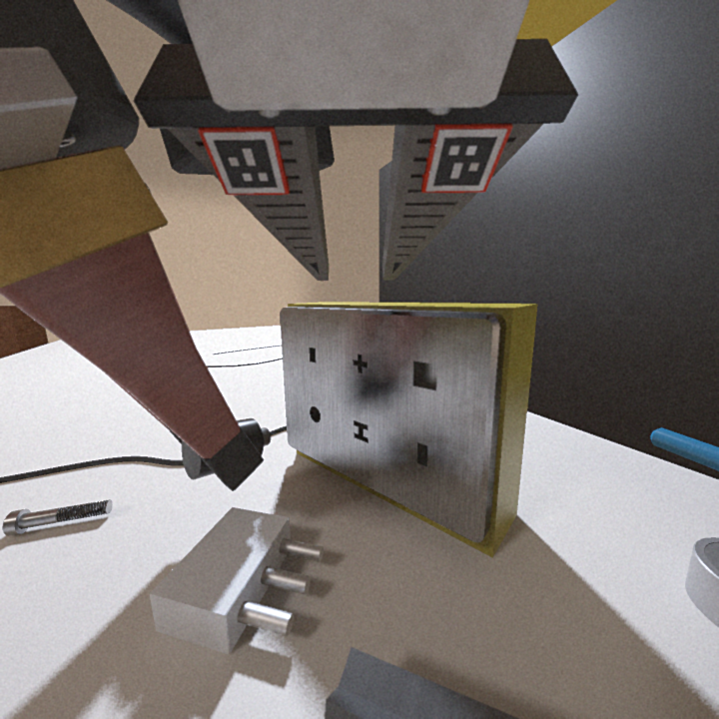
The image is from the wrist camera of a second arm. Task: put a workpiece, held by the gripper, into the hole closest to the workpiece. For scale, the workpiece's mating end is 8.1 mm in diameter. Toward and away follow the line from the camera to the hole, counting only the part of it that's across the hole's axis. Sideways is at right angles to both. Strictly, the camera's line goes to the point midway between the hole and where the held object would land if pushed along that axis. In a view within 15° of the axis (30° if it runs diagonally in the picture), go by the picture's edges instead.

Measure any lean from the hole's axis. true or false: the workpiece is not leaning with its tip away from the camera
false
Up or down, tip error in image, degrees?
Down 7.7°
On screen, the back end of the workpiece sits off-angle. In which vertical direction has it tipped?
Up
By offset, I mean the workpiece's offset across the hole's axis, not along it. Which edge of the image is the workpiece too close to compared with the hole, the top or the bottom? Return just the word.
bottom
